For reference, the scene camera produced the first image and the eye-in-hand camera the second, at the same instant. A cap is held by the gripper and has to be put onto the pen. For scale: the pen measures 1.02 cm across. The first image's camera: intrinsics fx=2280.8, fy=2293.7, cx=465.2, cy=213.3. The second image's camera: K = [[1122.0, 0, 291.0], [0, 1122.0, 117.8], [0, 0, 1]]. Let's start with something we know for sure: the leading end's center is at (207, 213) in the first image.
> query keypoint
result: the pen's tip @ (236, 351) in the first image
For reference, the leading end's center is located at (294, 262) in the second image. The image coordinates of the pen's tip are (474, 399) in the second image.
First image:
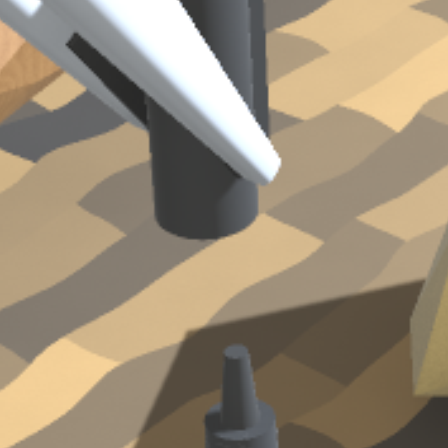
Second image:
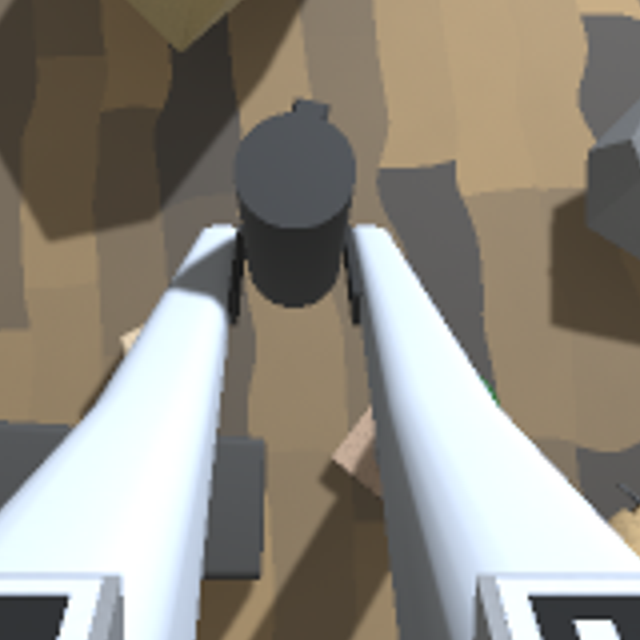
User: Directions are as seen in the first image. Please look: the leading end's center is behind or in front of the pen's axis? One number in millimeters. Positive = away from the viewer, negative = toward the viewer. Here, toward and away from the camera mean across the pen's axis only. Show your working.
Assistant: Leading end at (207, 213), pen at (236, 351)
Gap along the axis ≈ 0.2 mm
Pushed straight on, it lands at (207, 214)
Its miss has a component of 138.1 px away from the viewer
Scale that way ≈ 4.1 px/mm
Offset = 138.1 / 4.1 = 33.7 mm
So: 33.7
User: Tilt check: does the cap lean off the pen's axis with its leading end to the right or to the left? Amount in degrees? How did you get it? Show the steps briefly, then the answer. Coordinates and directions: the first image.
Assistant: Leading end at (207, 213)
30 mm back along its center line: (194, 18)
If it were straight, that would be at (194, 18)
The difference has a component of 0.0 px to the left
At about 7.63 px/mm, that's 0.0 / 7.63 = 0.0 mm
Its back end leans asin(0.0 / 30) = 0° that way
So: 0 degrees
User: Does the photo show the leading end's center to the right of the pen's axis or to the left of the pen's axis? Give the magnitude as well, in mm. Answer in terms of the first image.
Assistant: Left, 2.7 mm
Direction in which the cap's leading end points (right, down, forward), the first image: [0.00, 0.85, 0.52]
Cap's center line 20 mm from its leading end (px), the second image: (294, 228)
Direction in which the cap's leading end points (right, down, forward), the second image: [0.00, 0.36, 0.93]
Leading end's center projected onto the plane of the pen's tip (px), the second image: (294, 262)
